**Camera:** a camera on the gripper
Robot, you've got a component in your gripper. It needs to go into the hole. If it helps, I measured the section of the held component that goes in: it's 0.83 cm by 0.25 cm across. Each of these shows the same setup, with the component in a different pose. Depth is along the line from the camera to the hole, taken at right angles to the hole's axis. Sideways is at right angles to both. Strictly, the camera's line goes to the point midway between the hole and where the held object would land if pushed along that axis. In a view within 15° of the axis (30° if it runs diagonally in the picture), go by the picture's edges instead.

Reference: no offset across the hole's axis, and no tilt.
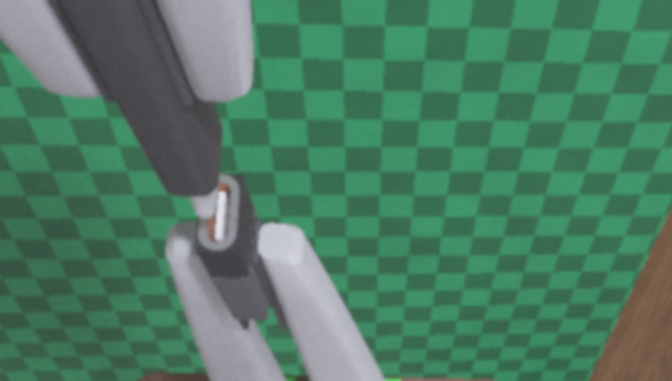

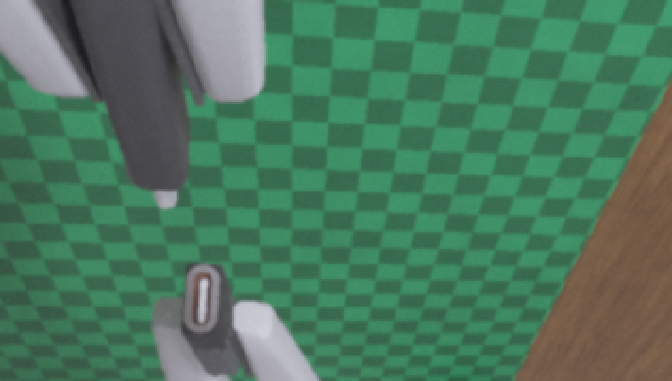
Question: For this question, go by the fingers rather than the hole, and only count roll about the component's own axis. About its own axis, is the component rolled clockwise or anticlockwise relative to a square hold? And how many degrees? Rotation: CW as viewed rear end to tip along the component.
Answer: Anticlockwise, 2 deg

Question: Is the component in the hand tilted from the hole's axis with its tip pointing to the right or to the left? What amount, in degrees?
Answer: Left, 4 deg

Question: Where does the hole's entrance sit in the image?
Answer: (201, 298)

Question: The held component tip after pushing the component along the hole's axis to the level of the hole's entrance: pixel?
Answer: (203, 262)

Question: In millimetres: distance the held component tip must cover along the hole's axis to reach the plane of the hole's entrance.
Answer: 27.2 mm

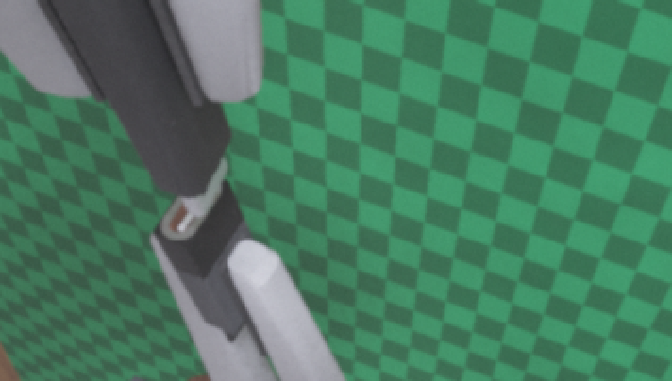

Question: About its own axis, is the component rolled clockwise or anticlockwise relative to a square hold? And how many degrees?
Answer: Clockwise, 20 deg

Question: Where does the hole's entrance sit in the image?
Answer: (191, 207)

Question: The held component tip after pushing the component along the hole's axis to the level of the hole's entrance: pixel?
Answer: (222, 219)

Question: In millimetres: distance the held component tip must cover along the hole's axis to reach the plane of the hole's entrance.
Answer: 6.5 mm
